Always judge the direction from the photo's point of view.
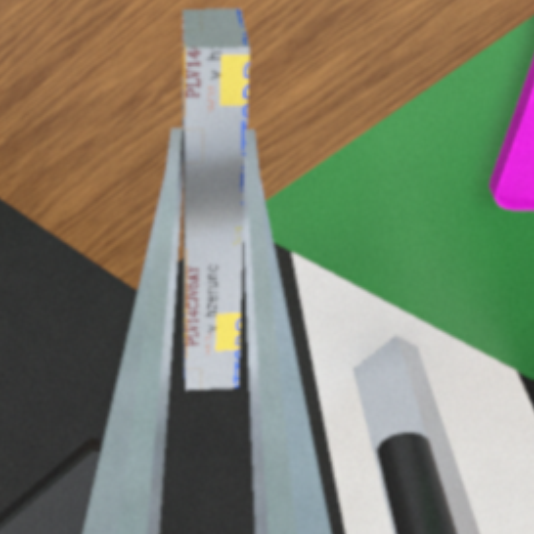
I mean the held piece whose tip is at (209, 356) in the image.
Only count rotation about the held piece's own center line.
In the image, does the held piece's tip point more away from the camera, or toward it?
away
